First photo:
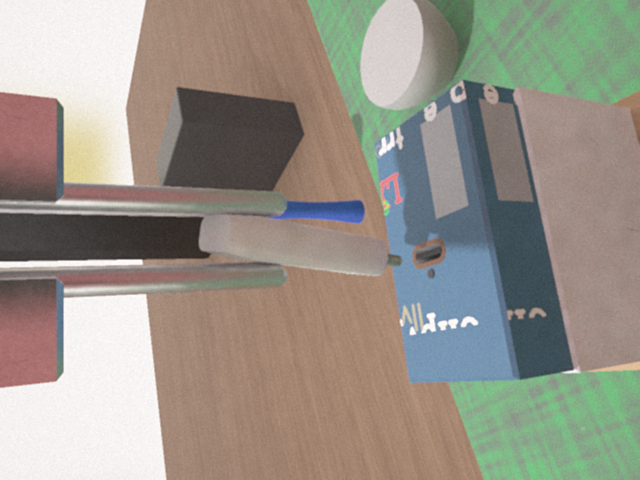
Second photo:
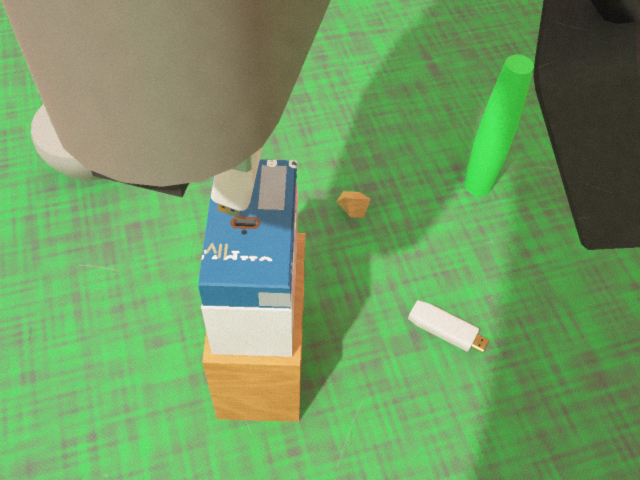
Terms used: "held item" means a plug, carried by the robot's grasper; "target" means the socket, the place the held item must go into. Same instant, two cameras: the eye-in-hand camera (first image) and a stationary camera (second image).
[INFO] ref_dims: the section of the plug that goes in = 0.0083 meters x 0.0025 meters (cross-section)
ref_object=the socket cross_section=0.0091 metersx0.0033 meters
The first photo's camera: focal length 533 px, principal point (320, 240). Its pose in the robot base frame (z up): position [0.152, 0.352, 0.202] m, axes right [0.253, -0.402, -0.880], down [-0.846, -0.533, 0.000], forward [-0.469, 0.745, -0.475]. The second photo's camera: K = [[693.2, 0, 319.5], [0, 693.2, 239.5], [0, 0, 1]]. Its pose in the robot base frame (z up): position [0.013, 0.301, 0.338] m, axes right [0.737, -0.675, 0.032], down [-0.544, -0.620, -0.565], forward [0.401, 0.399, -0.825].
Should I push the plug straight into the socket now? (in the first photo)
Not yet. Swing the plug's tail end 7 degrees down in the image and 10 degrees away from the camera, pivoting on its tip. Roll it 14 degrees counterclockwise, as seen from its tail end. Move the plug 1 mm up in the image and 6 mm toward the camera. Then push it straight in.
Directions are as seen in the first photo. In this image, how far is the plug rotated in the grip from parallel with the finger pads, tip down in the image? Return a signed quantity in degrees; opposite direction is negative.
8
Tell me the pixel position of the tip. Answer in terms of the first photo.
(389, 260)
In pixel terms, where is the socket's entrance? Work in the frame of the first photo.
(428, 253)
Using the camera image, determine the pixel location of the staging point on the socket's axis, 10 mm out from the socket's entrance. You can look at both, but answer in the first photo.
(391, 254)
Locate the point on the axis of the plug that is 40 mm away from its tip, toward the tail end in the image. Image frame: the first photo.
(230, 235)
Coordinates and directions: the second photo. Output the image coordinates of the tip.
(228, 212)
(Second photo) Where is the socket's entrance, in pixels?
(245, 222)
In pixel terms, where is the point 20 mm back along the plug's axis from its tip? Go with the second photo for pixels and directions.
(235, 174)
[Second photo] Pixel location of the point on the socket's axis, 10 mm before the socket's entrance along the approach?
(243, 206)
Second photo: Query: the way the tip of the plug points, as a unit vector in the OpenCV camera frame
[-0.22, 0.62, 0.75]
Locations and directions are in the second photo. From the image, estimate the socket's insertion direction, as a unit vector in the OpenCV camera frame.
[-0.03, 0.56, 0.82]
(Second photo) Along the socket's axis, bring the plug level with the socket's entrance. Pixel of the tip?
(229, 222)
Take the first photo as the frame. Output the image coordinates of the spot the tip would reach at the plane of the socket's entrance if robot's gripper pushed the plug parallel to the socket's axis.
(412, 260)
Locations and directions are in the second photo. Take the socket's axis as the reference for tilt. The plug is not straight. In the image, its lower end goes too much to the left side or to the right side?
left
